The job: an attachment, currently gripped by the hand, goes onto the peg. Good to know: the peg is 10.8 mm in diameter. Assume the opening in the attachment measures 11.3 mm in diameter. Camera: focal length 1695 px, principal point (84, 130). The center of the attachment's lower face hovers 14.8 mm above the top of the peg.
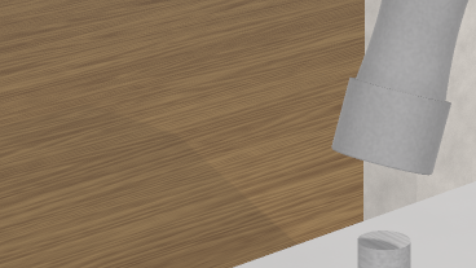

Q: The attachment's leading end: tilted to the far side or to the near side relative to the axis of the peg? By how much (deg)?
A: near side, 15°
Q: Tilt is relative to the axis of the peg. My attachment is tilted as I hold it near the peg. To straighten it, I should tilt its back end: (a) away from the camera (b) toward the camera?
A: b
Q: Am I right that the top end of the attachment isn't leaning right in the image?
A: No
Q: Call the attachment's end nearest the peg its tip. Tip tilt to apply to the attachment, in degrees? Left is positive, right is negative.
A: -14°
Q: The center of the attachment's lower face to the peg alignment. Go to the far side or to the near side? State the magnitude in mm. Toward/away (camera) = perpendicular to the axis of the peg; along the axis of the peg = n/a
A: near side, 6.3 mm
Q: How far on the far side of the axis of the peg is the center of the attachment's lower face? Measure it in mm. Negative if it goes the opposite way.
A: 6.3
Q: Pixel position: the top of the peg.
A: (384, 240)
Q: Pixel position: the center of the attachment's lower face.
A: (381, 161)
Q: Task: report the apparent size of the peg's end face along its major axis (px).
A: 53 px
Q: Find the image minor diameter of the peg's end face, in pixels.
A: 19 px
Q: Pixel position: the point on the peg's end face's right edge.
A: (410, 240)
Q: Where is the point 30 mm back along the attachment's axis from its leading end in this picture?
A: (419, 19)
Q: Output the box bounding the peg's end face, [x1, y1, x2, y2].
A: [357, 230, 410, 250]
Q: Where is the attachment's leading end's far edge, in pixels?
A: (378, 157)
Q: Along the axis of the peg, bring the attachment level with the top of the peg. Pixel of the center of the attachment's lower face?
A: (380, 228)
